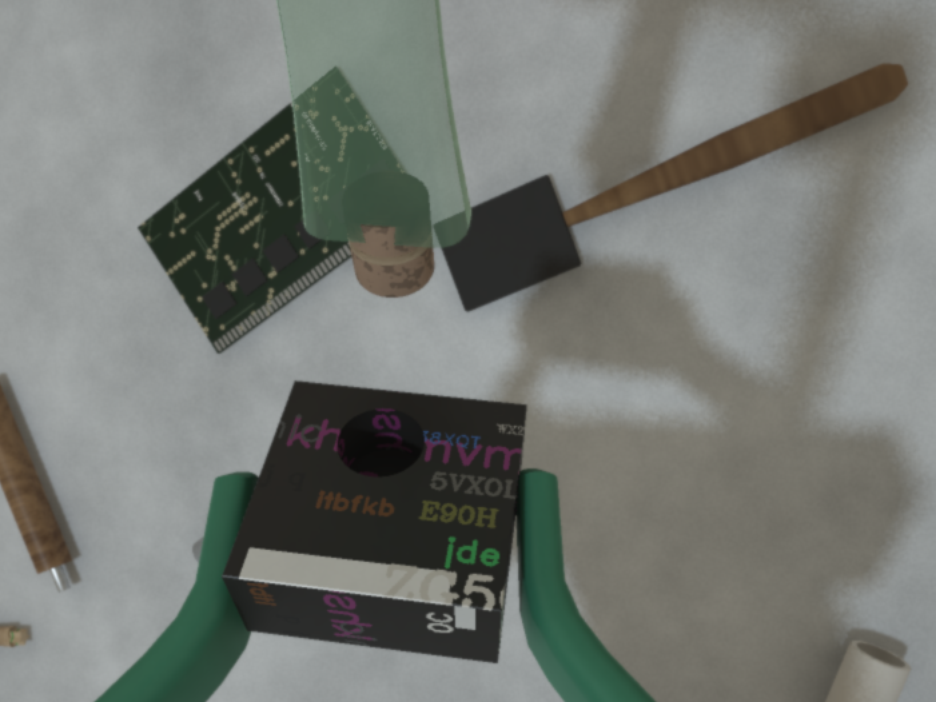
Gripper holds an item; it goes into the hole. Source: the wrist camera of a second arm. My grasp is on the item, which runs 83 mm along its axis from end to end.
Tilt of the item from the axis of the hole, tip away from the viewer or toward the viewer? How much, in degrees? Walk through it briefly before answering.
If it were straight, the item would be seen about 51° from end-on
It's seen about 47° from end-on
Its rear end leans 51 - 47 = 4° toward the viewer, so its tip points away from the viewer
Answer: 4° away

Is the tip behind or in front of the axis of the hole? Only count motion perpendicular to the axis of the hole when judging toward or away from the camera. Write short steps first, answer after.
Tip at [395, 270], hole at [380, 441]
Gap along the axis ≈ 15.8 mm
Pushed straight in, it lands at [401, 346]
Its miss has a component of 92.1 px away from the viewer
Scale that way ≈ 4.76 px/mm
Offset = 92.1 / 4.76 = 19.3 mm
Answer: behind

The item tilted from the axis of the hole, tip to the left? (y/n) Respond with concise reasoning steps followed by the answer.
Tip at [395, 270]
30 mm back along its center line: [369, 81]
If it were straight, that would be at [377, 71]
The difference has a component of 9.6 px to the left
At about 8.49 px/mm, that's 9.6 / 8.49 = 1.1 mm
Its rear end leans asin(1.1 / 30) = 2° that way, so its tip points to the right
Answer: no
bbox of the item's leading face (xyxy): [357, 244, 432, 297]
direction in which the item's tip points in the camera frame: [0.02, 0.57, 0.82]
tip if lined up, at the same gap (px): [371, 367]
